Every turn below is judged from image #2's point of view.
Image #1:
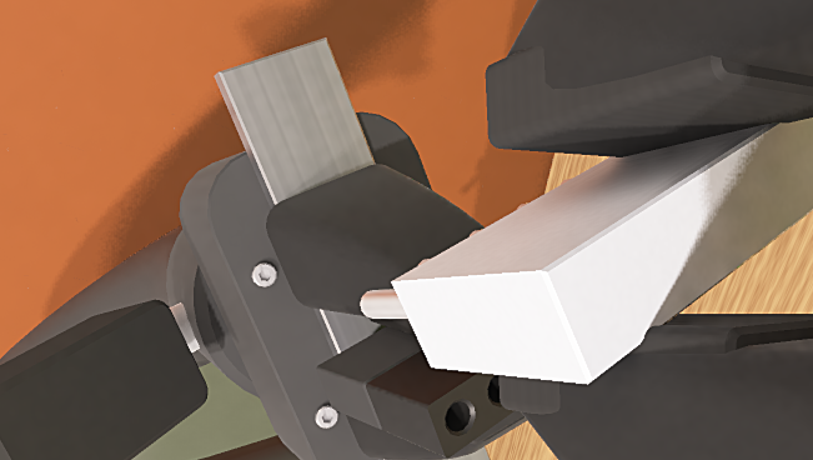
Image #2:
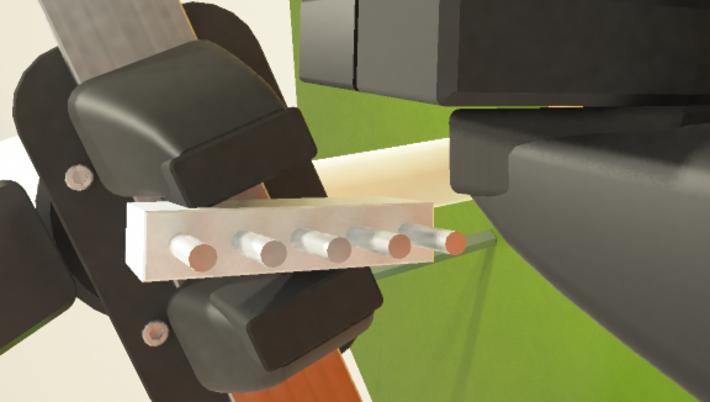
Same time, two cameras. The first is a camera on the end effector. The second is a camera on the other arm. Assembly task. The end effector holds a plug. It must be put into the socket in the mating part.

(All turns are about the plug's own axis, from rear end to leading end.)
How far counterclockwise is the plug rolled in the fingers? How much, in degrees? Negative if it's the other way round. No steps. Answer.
-25
